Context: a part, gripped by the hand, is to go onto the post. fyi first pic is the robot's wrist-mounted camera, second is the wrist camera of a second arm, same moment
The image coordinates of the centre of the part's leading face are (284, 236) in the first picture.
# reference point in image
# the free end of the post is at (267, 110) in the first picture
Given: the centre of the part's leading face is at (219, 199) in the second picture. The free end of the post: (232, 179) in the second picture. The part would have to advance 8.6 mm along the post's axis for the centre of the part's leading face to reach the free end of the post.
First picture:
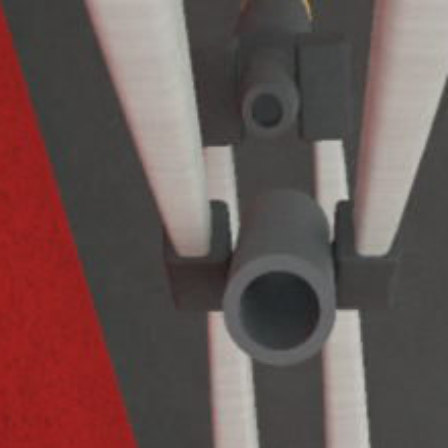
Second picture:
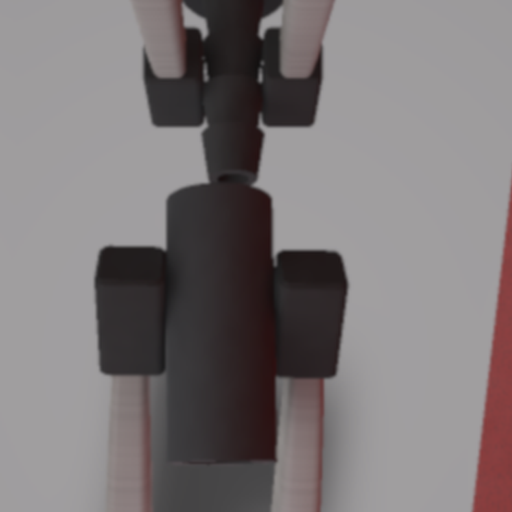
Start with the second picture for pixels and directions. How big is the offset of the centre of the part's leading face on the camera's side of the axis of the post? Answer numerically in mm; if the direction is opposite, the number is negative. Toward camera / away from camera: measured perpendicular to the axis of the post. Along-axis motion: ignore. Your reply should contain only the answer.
+15.7

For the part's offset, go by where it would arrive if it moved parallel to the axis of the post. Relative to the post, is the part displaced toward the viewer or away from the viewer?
Toward the viewer

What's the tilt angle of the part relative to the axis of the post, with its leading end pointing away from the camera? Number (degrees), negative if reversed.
-1
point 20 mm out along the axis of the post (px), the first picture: (264, 139)
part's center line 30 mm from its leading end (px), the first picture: (280, 302)
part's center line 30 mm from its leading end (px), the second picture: (221, 435)
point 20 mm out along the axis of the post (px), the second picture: (232, 313)
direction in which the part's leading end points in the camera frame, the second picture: [-0.01, -0.99, 0.15]
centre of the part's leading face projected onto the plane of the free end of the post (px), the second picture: (219, 135)
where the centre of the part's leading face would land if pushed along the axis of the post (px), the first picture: (284, 219)
